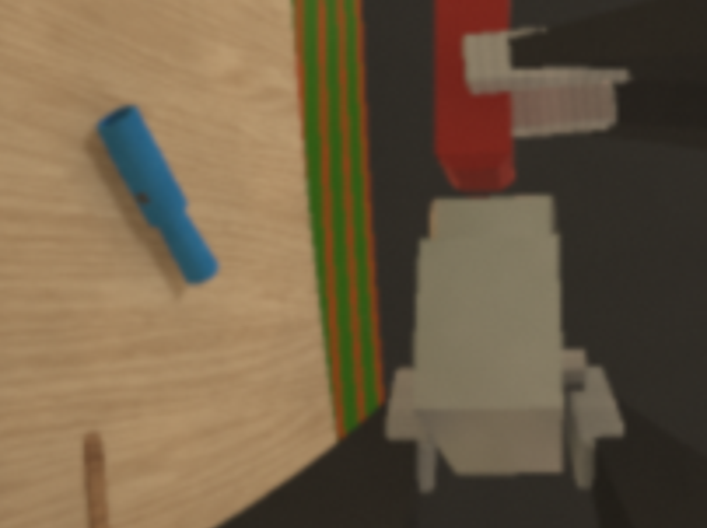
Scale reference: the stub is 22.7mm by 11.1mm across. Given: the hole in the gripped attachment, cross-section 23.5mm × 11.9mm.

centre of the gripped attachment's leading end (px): (500, 242)
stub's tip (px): (478, 180)
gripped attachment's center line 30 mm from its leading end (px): (499, 429)
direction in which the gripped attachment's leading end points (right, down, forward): [0.02, -0.85, 0.52]
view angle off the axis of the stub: 79°
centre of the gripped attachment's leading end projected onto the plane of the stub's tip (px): (498, 178)
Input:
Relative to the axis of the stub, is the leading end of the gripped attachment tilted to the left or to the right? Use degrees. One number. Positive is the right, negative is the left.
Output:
1
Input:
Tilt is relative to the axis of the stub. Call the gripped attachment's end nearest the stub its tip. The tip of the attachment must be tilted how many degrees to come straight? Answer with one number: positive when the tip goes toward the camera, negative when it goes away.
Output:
+20°
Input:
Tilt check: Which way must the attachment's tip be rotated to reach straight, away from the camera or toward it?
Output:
The tip must be rotated 20° toward the camera.
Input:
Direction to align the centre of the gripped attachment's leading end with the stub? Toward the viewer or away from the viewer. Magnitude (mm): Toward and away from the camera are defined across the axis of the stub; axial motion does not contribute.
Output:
Unclear from this view: somewhere between 9.0 mm toward and 4.0 mm away. I'd look again from closer, or from another side.
